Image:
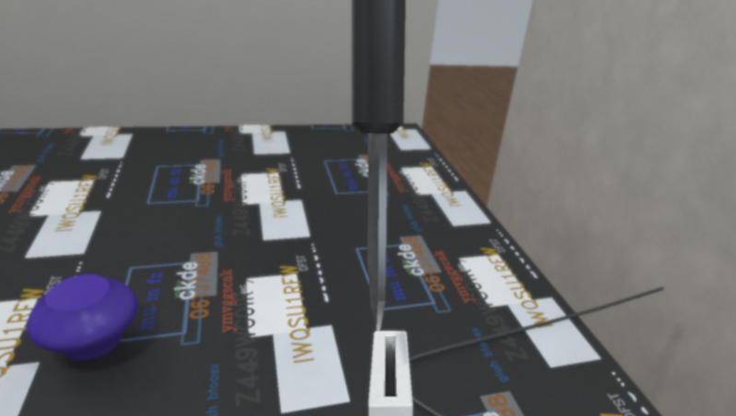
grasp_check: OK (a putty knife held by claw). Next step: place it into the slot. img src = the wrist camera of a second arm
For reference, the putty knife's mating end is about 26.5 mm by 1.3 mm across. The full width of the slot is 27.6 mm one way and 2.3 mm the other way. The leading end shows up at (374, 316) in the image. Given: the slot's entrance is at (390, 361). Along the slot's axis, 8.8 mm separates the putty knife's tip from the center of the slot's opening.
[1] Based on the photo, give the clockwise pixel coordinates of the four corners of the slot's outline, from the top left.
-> (385, 335), (395, 334), (397, 396), (384, 396)

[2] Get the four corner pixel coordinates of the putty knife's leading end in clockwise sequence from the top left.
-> (370, 304), (373, 304), (379, 330), (376, 330)

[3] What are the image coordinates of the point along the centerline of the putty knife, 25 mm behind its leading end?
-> (375, 199)

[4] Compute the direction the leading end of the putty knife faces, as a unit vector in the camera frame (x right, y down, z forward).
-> [-0.01, 0.99, 0.17]

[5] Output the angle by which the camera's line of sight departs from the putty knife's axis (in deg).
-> 69

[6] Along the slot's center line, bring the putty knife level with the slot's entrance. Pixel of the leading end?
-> (375, 355)

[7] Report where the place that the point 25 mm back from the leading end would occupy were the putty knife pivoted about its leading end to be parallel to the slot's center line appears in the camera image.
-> (373, 199)

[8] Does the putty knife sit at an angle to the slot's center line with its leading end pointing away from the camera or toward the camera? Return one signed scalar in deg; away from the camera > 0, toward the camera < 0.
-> 0

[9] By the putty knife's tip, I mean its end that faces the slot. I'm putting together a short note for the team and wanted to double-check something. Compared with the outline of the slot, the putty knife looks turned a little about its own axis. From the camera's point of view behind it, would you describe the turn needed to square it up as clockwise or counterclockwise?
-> Clockwise

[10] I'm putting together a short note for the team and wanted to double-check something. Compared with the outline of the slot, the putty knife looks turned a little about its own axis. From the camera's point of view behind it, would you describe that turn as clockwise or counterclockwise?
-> Counterclockwise

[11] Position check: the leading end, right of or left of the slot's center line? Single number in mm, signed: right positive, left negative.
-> -3.2

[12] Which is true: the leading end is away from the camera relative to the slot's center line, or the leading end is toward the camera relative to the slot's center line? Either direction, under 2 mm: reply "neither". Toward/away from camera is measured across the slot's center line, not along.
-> away

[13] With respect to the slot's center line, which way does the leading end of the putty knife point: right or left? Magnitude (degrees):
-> 1° left
